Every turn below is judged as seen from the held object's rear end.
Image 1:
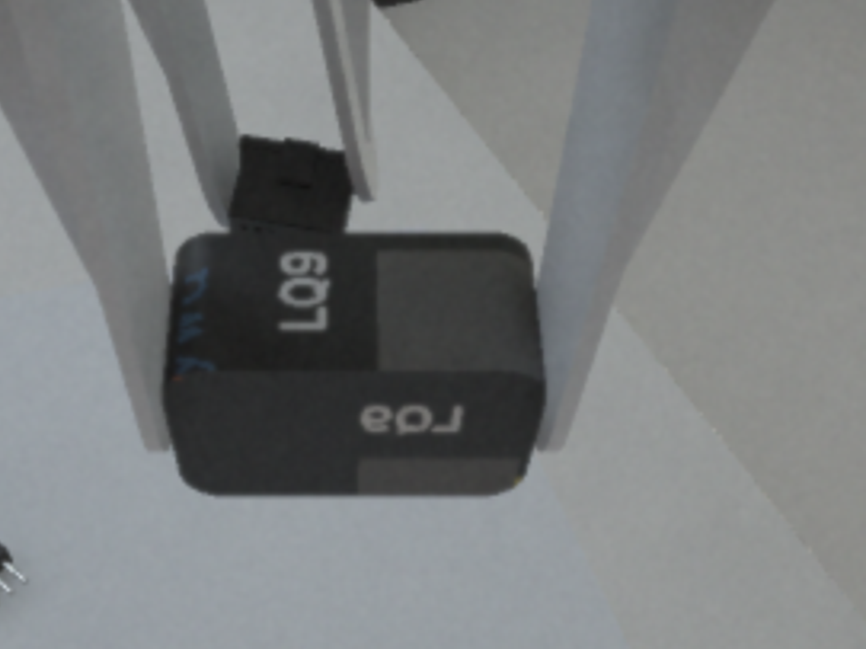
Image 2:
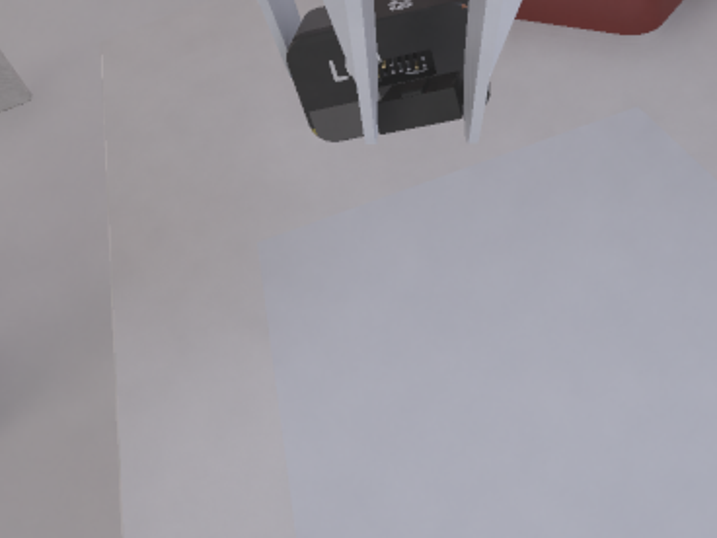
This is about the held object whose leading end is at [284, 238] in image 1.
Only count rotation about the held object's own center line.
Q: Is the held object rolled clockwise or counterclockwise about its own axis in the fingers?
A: counterclockwise
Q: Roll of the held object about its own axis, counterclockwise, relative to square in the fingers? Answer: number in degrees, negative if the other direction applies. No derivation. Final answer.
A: 16
